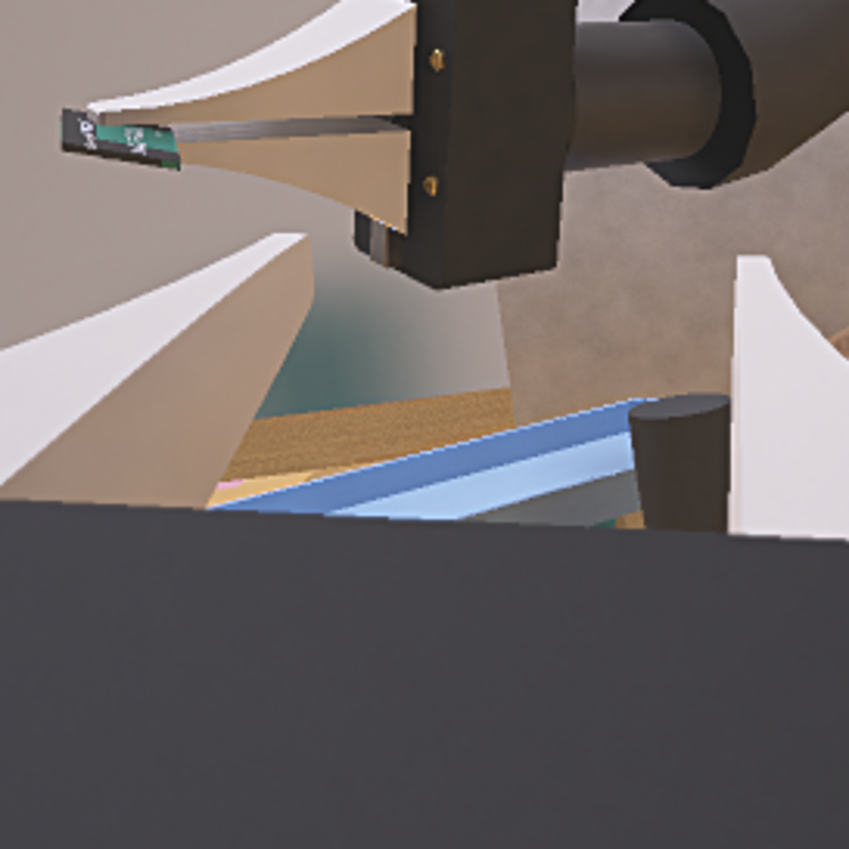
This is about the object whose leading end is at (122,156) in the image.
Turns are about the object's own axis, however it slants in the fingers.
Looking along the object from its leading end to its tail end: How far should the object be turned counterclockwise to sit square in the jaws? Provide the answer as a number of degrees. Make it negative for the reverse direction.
10
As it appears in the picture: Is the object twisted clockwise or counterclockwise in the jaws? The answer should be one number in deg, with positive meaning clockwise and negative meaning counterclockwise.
10
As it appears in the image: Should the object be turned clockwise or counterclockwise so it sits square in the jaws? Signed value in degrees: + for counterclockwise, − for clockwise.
10
